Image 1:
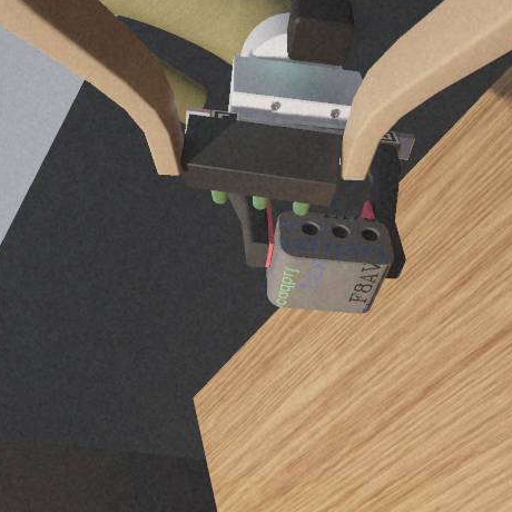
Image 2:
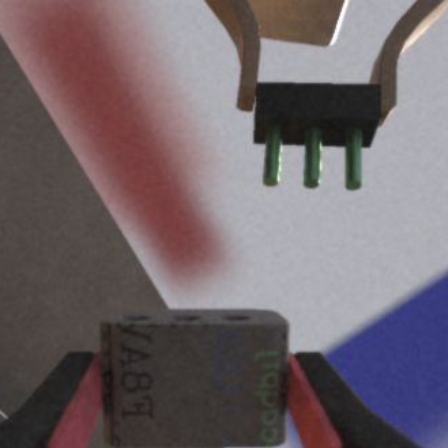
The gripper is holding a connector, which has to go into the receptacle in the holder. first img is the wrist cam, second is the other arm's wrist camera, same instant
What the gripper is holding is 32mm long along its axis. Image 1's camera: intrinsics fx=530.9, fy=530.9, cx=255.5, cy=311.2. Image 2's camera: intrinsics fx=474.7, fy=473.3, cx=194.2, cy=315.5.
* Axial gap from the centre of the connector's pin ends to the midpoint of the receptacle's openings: 36 mm
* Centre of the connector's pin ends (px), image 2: [311, 183]
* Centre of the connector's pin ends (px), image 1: [260, 202]
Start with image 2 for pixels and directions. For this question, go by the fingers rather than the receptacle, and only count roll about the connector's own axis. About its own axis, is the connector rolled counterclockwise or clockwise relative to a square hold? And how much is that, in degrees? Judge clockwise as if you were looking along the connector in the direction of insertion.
7° clockwise
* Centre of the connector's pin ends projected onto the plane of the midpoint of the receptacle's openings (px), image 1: [246, 281]
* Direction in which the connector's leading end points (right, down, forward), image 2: [-0.12, 0.93, -0.34]
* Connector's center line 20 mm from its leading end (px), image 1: [261, 172]
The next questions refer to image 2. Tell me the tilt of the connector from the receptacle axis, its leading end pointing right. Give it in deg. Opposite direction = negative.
-3
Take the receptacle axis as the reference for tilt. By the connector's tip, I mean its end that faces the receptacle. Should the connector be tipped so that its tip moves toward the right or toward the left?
Its tip should move toward the right.
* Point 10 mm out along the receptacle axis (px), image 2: [185, 276]
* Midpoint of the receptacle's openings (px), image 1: [340, 231]
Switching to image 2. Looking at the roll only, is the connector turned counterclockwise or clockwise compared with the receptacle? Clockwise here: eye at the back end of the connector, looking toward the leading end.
Clockwise
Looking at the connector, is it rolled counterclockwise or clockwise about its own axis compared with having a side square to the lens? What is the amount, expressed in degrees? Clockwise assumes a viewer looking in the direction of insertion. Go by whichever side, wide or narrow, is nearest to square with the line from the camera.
6° counterclockwise
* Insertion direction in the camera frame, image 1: [-0.13, 0.62, 0.77]
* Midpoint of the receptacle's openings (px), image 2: [185, 317]
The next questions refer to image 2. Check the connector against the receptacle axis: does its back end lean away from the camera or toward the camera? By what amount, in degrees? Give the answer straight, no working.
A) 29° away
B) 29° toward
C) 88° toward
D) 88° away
A
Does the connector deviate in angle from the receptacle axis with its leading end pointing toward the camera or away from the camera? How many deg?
29° toward
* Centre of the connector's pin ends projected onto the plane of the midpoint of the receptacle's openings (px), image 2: [307, 302]
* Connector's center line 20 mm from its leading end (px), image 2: [313, 129]
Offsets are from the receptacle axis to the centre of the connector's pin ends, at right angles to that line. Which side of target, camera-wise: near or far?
Far.
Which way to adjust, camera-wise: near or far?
Near.
